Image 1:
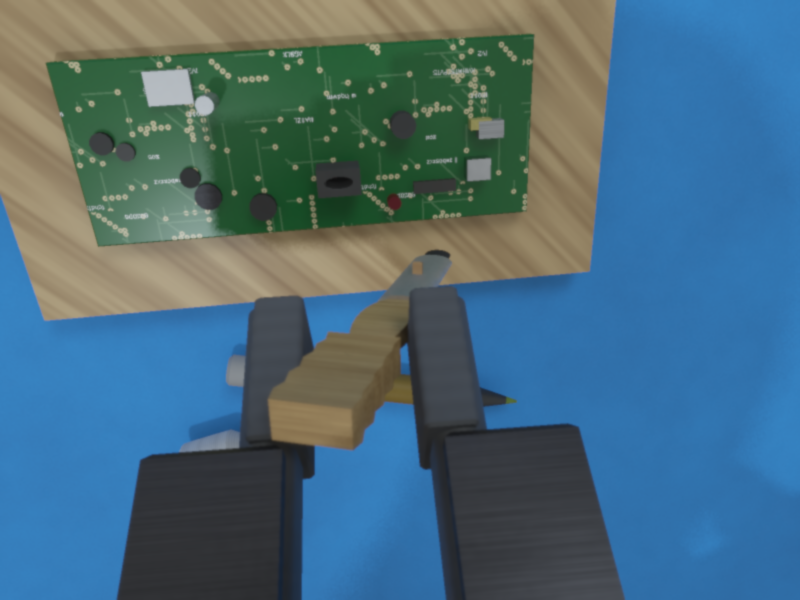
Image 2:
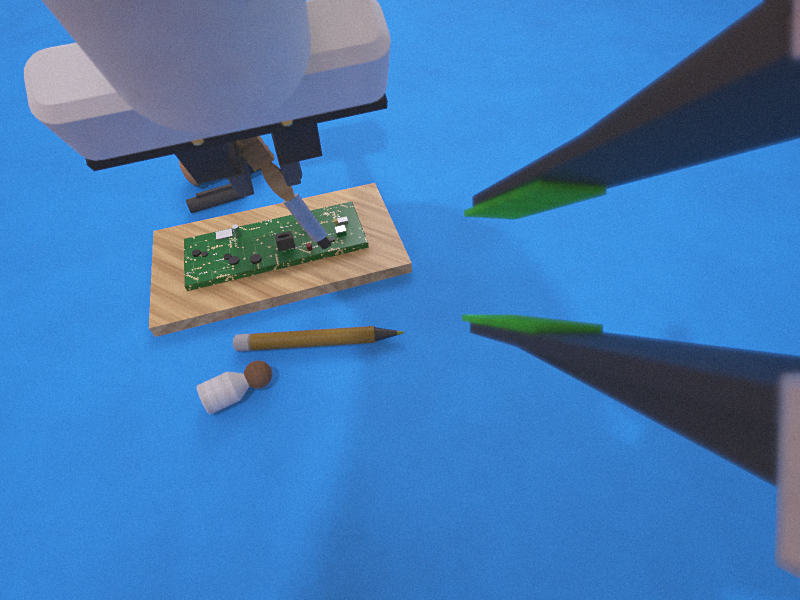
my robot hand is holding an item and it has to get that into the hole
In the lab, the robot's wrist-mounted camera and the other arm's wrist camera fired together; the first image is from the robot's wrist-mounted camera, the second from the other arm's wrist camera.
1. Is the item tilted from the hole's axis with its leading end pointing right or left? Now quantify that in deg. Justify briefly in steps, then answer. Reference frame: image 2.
Leading end at (327, 246)
50 mm back along its center line: (276, 180)
If it were straight, that would be at (311, 173)
The difference has a component of 34.8 px left
At about 2.01 px/mm, that's 34.8 / 2.01 = 17.3 mm
Its tail end leans asin(17.3 / 50) = 20° that way, so its leading end points right
=> right, 20 degrees

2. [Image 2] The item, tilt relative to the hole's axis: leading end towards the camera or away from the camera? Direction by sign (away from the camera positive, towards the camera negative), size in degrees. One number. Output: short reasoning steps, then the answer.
If it were straight, the item would be seen about 48° from end-on
It's seen about 56° from end-on
Its tail end leans 56 - 48 = 8° away from the camera, so its leading end points towards the camera
=> -8

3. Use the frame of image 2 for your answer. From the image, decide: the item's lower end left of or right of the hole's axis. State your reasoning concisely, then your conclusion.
Leading end at (327, 246), hole at (283, 236)
Gap along the axis ≈ 1.2 mm
Pushed straight in, it lands at (327, 248)
Its miss has a component of 39.4 px right
Scale that way ≈ 1.72 px/mm
Offset = 39.4 / 1.72 = 22.9 mm
=> right

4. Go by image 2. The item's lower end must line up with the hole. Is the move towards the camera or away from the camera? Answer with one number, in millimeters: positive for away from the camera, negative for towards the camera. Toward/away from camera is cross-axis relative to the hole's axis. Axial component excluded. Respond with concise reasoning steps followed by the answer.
Image 2: leading end at (327, 246), hole at (283, 236)
Image 1: leading end at (438, 254), hole at (338, 183)
Let g be the gap along the axis, d the offset away from image 2's camera, and s the offset to the right in image 2
s ≈ 22.9 mm
In image 2 it looks -12.2 mm out along the axis: 0.77 g + 0.64 d - 0.03 s = -12.2
In image 1 it looks 18.5 mm out along the axis: 0.24 g - 0.97 d - 0.03 s = 18.5
Solving: g = 1.2 mm, d = -19.5 mm
=> 19.5
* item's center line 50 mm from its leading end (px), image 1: (383, 327)
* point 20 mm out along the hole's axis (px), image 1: (340, 207)
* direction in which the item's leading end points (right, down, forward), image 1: [0.25, -0.32, 0.91]
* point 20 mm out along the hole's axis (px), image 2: (275, 209)
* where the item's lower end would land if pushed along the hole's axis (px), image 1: (437, 252)
